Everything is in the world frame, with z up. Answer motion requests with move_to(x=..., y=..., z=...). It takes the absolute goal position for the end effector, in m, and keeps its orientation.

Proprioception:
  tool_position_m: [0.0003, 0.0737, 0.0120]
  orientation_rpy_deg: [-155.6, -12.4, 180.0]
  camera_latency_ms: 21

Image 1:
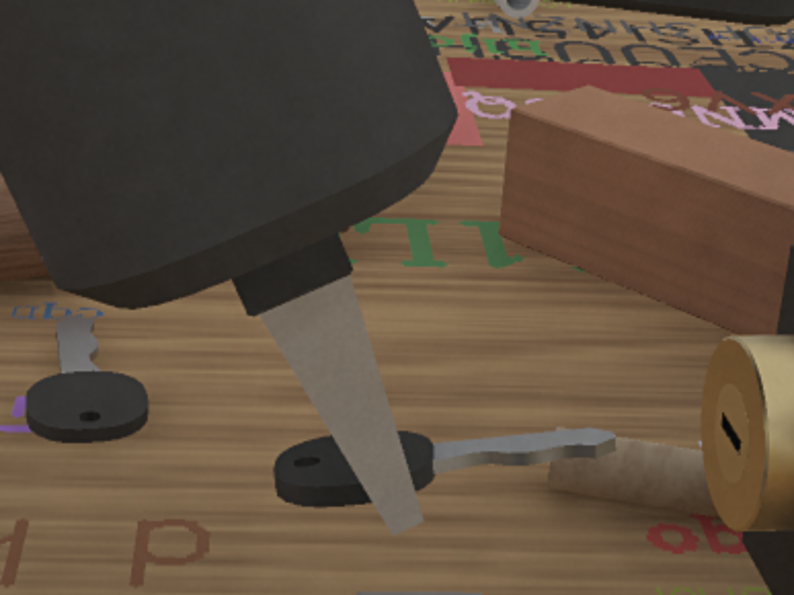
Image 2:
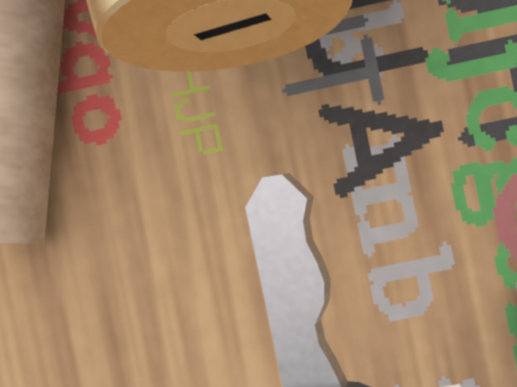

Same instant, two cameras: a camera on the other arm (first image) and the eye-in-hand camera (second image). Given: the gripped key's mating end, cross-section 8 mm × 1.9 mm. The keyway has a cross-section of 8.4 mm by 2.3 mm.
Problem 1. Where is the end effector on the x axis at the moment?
0.0003
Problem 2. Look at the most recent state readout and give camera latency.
21 ms
